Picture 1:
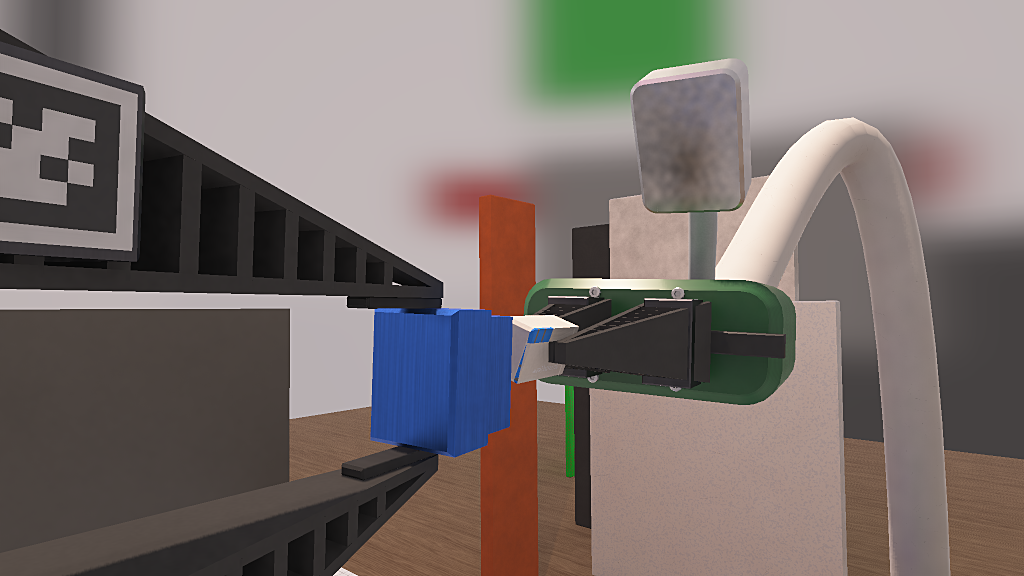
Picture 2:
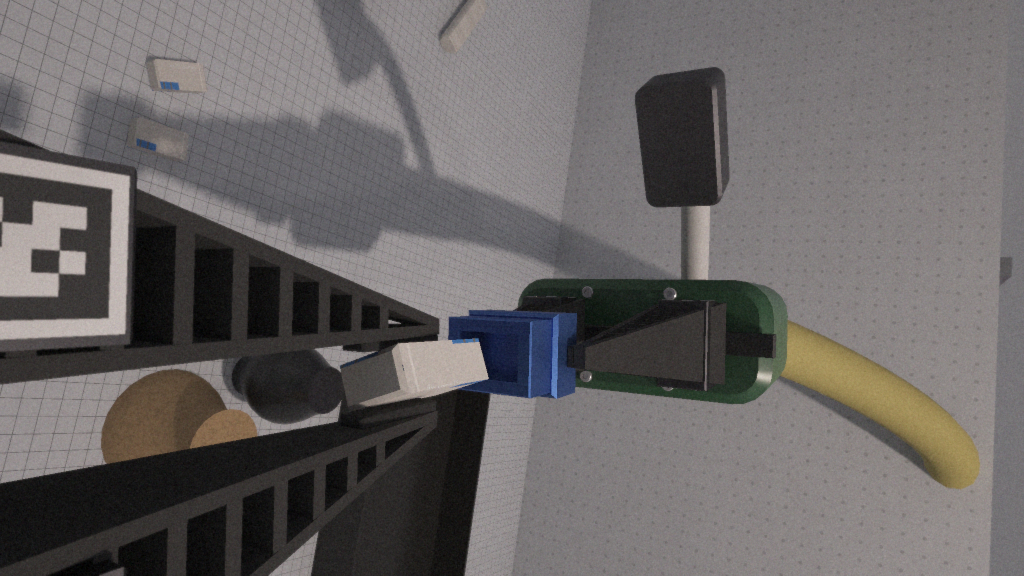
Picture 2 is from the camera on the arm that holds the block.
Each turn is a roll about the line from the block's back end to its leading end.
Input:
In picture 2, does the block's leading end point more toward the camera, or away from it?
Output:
away
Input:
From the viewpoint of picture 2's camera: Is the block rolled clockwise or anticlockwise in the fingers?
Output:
anticlockwise
